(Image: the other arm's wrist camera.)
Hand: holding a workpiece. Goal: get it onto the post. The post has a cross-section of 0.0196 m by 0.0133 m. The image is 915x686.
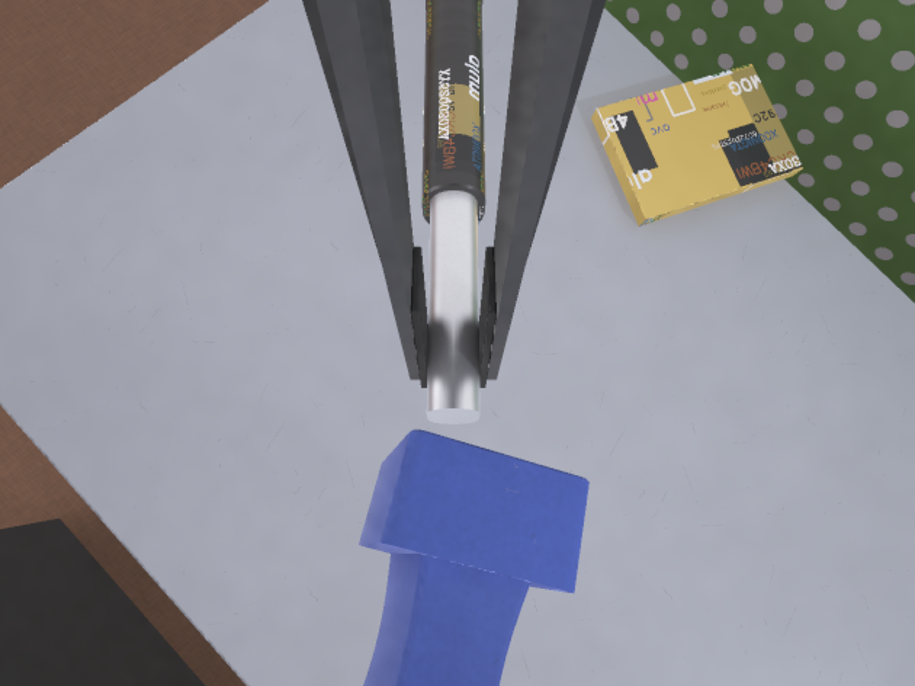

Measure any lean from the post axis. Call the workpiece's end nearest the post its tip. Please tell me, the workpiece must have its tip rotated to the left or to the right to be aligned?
To the left.
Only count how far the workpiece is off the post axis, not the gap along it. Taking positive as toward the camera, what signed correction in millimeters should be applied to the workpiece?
-58.1 mm
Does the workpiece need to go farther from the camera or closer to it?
Farther from the camera, by 58.1 mm.
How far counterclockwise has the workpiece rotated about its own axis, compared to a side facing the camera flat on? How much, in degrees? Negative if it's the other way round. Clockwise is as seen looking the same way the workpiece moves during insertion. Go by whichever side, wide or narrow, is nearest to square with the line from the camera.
-14
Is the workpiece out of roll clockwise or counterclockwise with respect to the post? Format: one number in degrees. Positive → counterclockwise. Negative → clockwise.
-14
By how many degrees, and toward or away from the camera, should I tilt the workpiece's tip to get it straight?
5 degrees, toward the camera.
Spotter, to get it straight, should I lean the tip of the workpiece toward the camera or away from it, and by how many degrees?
Toward the camera, 5°
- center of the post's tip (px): (453, 416)
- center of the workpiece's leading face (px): (472, 470)
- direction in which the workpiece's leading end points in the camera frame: [0.23, -0.90, 0.38]
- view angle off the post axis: 78°
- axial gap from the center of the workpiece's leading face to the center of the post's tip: 19.7 mm
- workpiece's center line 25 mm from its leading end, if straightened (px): (473, 666)
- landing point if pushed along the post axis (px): (470, 340)
